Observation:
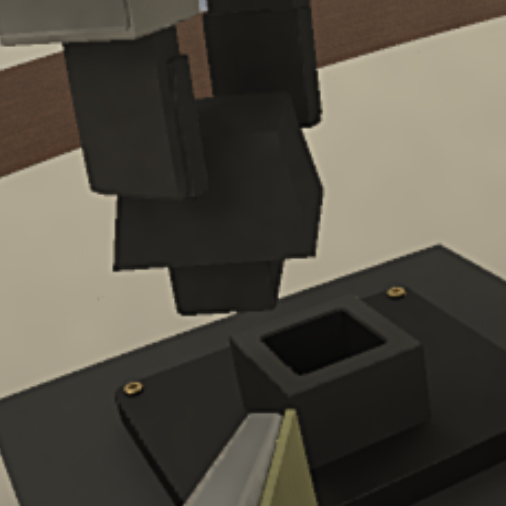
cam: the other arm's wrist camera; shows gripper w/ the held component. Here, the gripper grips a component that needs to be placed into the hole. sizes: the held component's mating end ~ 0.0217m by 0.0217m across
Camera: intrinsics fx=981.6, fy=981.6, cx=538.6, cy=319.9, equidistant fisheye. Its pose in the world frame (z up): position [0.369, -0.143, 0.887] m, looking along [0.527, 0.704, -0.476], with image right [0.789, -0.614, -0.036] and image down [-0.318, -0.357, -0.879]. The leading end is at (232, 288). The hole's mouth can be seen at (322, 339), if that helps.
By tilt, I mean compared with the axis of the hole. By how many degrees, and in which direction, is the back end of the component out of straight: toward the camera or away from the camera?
4°, toward the camera
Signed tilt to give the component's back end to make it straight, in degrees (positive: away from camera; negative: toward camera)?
+4°
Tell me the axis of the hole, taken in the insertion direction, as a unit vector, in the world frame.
[0.00, 0.00, -1.00]
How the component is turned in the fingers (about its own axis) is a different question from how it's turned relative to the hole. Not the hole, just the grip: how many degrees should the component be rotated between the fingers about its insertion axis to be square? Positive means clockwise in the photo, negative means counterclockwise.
27°
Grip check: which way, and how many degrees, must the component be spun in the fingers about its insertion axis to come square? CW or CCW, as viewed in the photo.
CW 27°
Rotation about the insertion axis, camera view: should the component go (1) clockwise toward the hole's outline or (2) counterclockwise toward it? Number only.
2
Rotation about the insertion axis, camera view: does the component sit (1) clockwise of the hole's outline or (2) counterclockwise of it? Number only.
1
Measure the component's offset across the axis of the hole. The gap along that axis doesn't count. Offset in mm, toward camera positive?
7.0 mm
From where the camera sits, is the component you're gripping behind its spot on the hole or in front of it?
In front
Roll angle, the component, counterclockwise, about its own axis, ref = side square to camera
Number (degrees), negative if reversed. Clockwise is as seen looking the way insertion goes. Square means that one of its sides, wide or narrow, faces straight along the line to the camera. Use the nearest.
-12
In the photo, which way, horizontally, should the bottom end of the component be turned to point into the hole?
Right
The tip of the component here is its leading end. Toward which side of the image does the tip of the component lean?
Left
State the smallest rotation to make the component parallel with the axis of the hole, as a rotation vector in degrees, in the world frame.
[-5, 0, 0]
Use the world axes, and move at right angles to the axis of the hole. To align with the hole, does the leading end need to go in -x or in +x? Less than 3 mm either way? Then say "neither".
+x
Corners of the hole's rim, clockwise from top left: (259, 337), (342, 307), (387, 341), (299, 375)
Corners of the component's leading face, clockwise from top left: (195, 268), (283, 262), (274, 310), (179, 316)
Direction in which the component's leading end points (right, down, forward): [-0.01, 0.85, 0.53]
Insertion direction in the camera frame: [0.04, 0.88, 0.48]
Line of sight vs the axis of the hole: 62°
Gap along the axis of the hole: 20.2 mm
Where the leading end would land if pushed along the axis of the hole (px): (248, 367)
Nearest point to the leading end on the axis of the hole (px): (310, 261)
